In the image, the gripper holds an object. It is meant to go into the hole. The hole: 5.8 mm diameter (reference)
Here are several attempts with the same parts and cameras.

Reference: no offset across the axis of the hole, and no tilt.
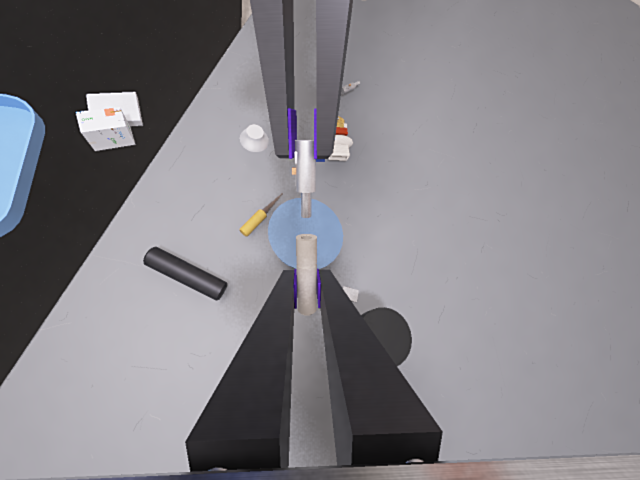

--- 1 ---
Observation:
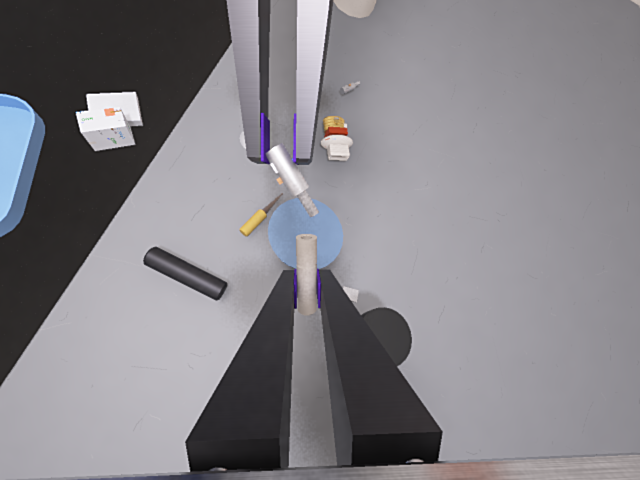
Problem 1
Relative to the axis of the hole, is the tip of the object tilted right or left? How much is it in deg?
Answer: right, 31 degrees
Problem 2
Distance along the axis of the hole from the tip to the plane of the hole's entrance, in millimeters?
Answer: 13 mm

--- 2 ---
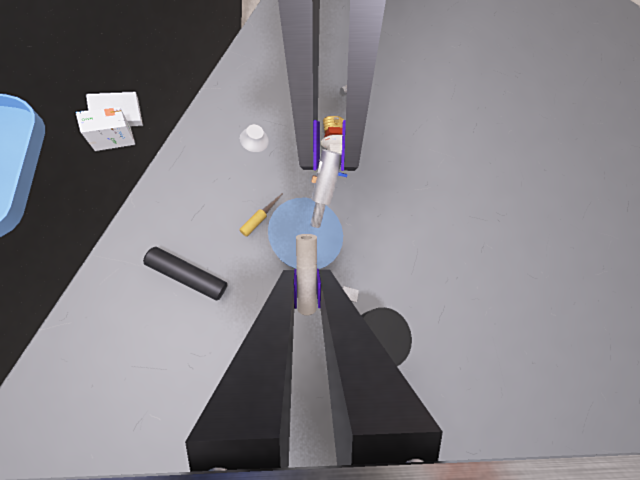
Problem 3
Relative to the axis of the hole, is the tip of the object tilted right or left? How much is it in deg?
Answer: left, 12 degrees
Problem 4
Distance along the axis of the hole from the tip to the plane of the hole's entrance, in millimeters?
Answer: 7 mm

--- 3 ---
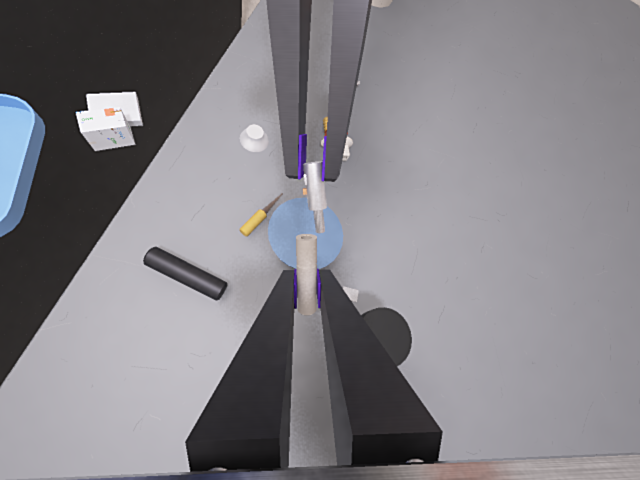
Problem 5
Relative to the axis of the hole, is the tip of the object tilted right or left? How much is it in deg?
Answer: right, 7 degrees
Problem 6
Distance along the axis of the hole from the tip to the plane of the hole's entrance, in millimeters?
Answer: 0 mm

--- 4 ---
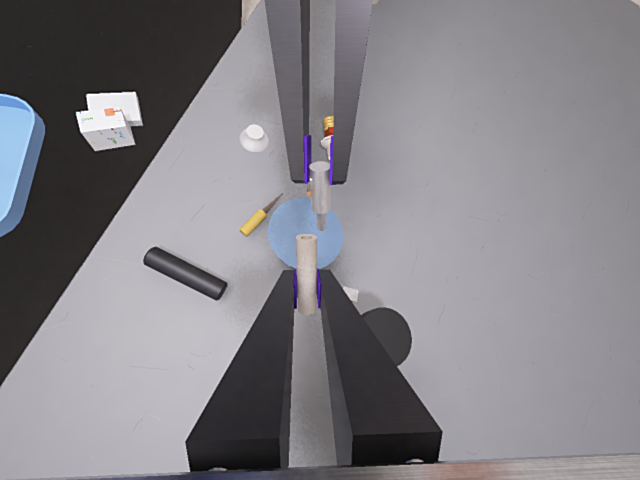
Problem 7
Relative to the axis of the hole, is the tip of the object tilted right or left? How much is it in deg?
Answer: right, 2 degrees
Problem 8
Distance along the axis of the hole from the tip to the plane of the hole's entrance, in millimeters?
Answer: 2 mm

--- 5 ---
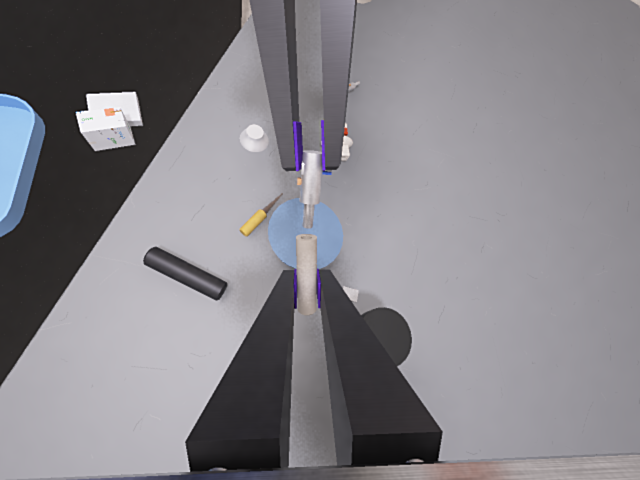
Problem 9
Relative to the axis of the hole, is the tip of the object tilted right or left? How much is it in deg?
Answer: left, 5 degrees
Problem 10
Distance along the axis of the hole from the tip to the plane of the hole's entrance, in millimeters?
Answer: 6 mm

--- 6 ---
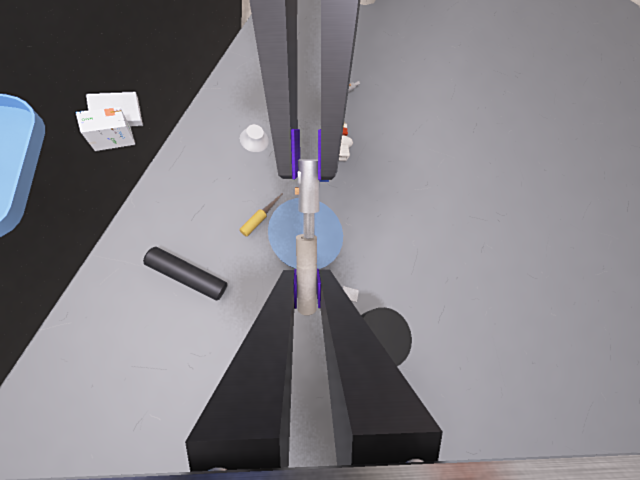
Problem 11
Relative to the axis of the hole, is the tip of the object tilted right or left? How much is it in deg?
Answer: 0 degrees
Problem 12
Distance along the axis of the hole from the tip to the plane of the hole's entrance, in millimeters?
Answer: 3 mm

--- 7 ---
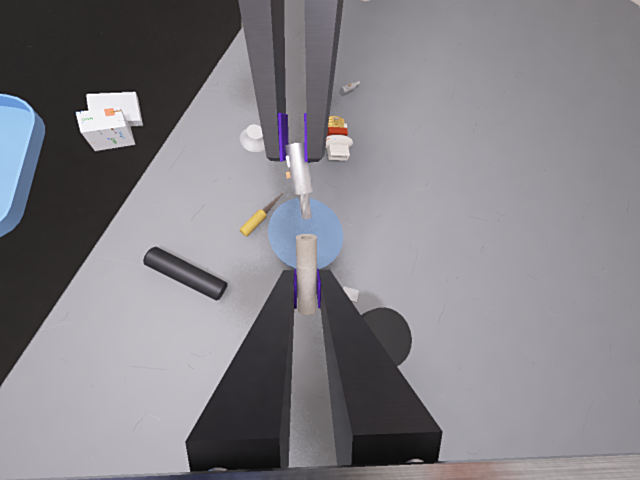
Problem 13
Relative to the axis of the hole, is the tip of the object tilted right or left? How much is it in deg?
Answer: right, 8 degrees
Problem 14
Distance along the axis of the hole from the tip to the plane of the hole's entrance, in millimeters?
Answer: 10 mm
